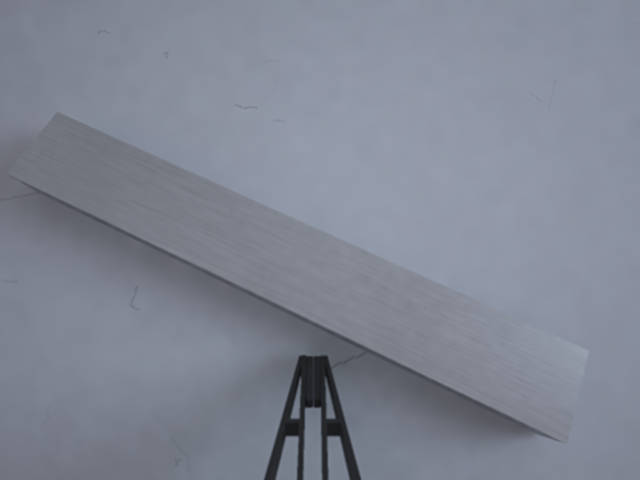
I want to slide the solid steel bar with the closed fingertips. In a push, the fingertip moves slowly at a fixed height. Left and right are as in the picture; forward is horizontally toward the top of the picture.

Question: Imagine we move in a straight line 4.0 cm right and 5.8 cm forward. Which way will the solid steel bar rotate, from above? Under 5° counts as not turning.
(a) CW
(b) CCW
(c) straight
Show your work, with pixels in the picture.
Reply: The push goes from [313, 359] to [412, 209].
In the picture, it goes mostly up.
The center of mass is at [281, 262].
The push's line passes right of the center of mass.
Pushing up, right of the center of mass, turns it counterclockwise.
Answer: b

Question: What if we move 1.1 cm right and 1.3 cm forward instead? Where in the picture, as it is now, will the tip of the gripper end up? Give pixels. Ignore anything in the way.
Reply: [342, 322]
